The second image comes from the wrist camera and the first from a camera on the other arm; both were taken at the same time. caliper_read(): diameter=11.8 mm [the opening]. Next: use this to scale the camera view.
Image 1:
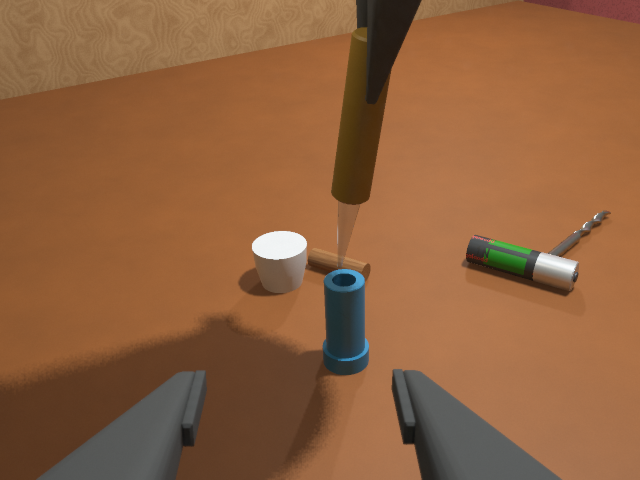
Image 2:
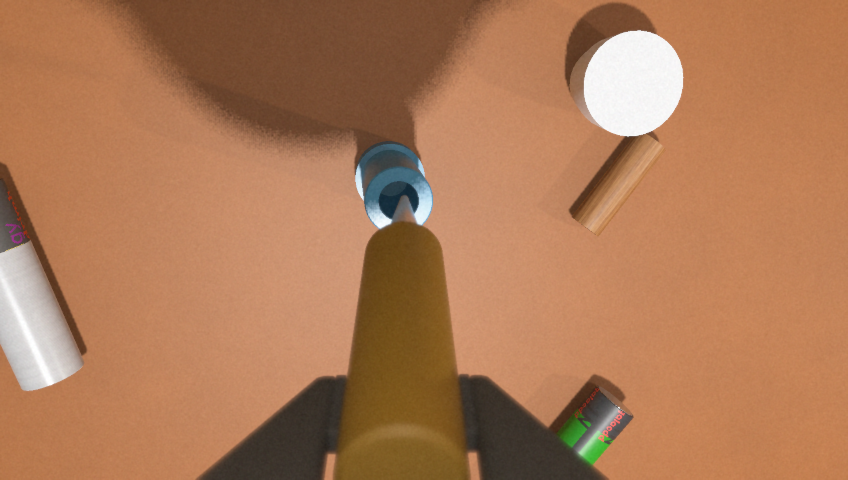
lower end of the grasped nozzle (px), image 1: (339, 266)
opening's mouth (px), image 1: (344, 279)
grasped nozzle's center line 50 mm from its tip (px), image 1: (353, 177)
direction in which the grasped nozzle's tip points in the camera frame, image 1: [-0.10, 0.82, 0.57]
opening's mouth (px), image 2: (398, 201)
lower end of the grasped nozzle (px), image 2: (404, 199)
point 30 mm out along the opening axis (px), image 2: (407, 224)
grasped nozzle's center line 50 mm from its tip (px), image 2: (403, 274)
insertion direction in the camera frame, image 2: [-0.11, -0.24, 0.96]
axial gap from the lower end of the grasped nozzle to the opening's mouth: 7 mm
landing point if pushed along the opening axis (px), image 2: (402, 194)
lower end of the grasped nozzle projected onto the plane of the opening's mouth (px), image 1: (339, 279)
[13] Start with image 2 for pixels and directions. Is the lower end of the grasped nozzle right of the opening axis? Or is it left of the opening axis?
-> right
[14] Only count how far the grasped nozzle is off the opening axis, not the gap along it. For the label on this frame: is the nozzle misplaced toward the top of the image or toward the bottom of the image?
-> Top
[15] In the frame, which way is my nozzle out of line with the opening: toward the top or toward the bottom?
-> top
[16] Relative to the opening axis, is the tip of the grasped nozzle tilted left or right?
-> right
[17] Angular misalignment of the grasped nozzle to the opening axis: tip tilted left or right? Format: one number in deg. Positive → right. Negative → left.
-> 5
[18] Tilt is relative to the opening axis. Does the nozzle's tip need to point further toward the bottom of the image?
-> Yes
